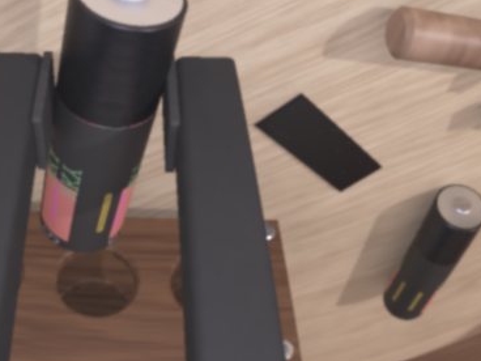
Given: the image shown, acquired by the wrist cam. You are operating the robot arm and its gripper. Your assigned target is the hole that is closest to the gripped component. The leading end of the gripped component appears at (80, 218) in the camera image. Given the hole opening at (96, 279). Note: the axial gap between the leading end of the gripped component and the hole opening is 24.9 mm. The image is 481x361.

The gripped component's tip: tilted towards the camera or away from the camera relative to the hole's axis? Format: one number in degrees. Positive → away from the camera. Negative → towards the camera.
1
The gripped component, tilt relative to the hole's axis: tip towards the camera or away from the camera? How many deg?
Away, 1°
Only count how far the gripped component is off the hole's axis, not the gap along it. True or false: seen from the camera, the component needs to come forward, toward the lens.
True
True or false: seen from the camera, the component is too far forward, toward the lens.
False
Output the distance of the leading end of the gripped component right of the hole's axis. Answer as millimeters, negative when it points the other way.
-5
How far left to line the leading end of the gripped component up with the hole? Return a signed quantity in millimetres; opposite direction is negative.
-5
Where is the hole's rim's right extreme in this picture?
(136, 280)
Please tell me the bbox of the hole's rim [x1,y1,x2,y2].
[55, 246, 136, 314]
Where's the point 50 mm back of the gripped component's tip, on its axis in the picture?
(111, 75)
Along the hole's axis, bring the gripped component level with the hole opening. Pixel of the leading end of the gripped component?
(80, 267)
